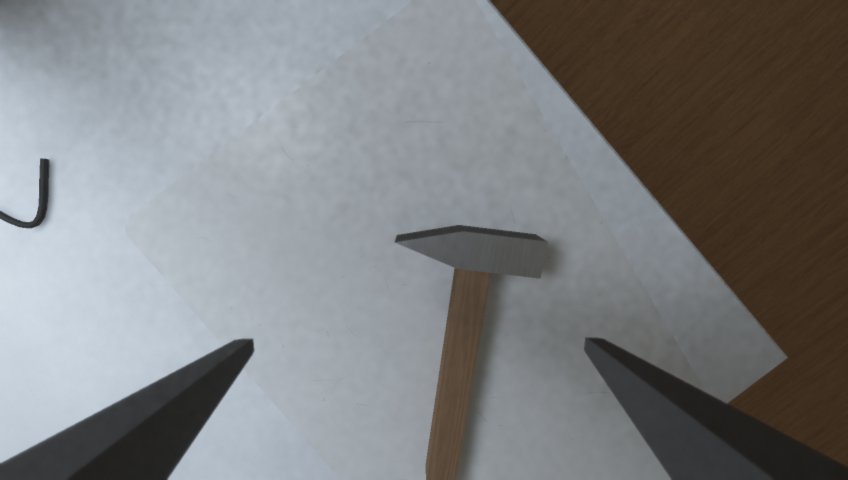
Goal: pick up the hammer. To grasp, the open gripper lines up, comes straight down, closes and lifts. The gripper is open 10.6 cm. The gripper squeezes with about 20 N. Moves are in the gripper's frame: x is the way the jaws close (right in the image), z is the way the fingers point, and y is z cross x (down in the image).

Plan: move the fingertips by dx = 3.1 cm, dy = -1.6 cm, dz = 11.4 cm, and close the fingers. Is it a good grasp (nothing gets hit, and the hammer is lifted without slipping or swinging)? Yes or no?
No

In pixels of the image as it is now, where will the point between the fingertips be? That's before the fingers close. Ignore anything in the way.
[471, 230]

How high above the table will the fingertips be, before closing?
0.9 cm
